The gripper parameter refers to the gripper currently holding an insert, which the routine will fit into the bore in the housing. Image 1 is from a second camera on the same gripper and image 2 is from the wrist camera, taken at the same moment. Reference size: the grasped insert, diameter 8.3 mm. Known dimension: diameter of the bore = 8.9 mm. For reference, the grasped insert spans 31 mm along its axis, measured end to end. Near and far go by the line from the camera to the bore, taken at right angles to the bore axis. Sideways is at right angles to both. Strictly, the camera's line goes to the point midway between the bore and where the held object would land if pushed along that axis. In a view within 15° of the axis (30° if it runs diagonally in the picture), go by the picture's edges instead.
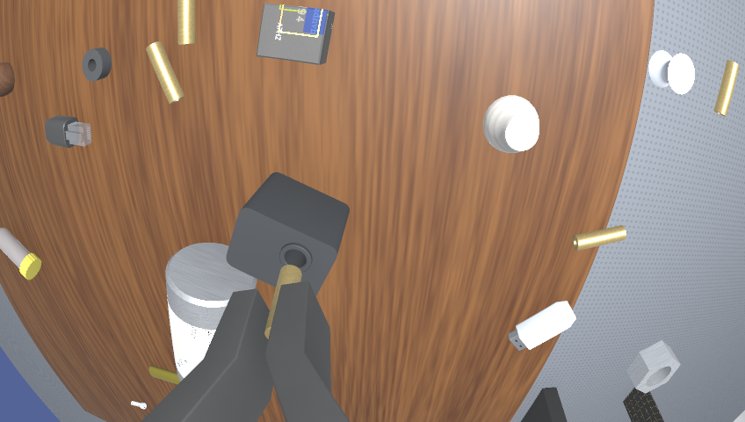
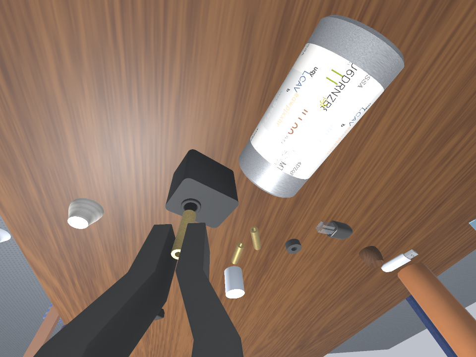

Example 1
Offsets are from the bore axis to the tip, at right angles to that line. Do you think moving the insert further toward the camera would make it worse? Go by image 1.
No

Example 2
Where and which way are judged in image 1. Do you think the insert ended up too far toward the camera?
No

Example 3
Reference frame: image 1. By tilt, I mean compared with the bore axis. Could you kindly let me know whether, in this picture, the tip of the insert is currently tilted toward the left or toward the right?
The tip is tilted toward the left.
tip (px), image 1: (291, 273)
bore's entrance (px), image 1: (294, 259)
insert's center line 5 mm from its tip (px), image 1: (288, 282)
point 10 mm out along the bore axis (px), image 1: (288, 274)
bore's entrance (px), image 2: (190, 207)
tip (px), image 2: (189, 214)
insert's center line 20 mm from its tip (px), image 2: (183, 238)
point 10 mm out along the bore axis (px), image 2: (189, 218)
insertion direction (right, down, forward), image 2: [-0.11, -0.58, 0.80]
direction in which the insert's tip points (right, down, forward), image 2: [-0.02, -0.52, 0.86]
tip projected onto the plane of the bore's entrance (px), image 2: (190, 206)
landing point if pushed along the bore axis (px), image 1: (295, 261)
